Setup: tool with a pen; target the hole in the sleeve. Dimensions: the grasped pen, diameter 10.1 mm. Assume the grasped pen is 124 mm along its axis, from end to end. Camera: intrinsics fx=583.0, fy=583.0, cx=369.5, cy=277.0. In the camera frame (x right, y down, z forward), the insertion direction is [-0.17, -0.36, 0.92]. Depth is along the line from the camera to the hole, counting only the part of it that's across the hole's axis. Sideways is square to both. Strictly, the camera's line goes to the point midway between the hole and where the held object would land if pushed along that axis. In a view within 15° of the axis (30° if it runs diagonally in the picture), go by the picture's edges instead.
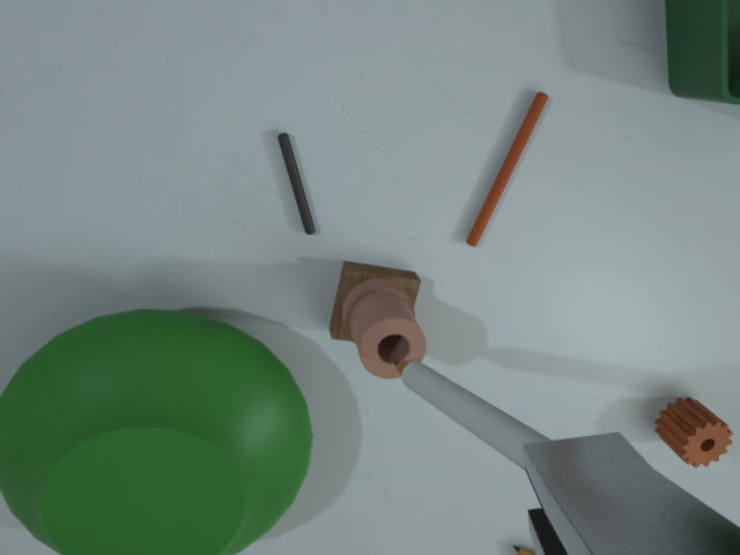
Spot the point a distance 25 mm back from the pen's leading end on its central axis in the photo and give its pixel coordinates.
(427, 383)
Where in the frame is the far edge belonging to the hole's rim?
(399, 362)
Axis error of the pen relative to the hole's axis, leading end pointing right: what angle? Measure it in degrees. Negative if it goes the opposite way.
-17
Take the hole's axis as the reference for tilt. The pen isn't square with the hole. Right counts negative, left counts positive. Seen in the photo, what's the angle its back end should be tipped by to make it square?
17°
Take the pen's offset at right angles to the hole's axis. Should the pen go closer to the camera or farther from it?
Closer
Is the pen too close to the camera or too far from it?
Too far
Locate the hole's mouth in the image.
(393, 349)
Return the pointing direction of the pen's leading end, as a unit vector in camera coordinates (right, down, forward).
[-0.40, -0.15, 0.90]
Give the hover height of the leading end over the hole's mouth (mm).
4.4
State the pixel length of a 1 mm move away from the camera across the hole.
2.2
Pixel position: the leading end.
(395, 362)
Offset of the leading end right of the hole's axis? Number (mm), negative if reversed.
-1.4
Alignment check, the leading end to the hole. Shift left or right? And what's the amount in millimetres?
1.4 mm right
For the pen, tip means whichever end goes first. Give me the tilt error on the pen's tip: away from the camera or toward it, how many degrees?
Away from the camera, 6°
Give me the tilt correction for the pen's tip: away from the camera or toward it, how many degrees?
Toward the camera, 6°
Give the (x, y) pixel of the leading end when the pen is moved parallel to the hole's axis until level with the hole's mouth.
(392, 356)
